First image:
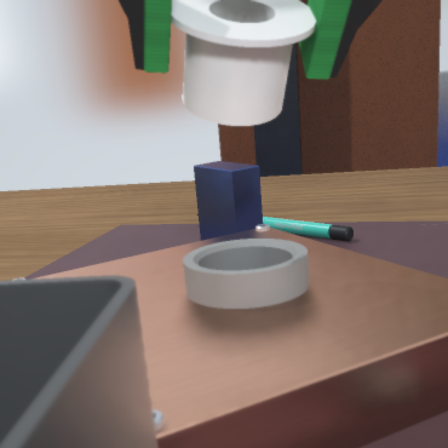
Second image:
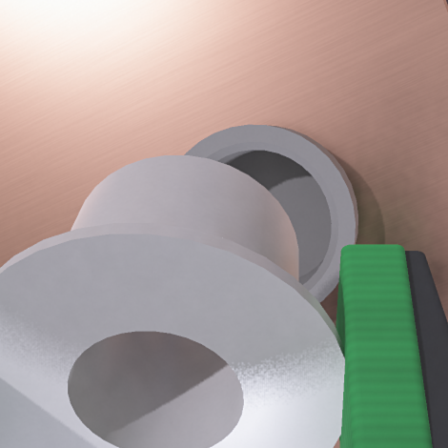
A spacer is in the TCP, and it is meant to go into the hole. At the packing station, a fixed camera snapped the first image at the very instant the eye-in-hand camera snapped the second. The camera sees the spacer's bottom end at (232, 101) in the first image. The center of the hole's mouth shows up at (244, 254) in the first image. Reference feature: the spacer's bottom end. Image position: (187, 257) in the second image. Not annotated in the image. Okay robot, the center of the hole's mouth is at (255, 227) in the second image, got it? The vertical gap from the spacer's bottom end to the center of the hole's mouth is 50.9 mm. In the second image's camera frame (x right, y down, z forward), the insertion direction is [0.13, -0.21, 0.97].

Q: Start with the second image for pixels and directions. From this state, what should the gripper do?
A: Tilt the spacer's tail end 7 degrees left and 24 degrees up in the image, pivoting on its leading end. Shift the spacer 1.9 mm down in the image. Then push it straight in.
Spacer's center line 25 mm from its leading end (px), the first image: (240, 22)
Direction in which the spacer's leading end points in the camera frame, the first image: [-0.06, 0.74, 0.67]
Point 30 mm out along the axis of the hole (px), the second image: (222, 248)
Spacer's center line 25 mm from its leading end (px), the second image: (161, 377)
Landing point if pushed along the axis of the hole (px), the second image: (254, 218)
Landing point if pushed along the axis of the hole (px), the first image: (243, 253)

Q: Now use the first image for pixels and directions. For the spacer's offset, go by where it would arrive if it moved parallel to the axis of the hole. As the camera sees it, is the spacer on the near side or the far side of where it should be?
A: the far side
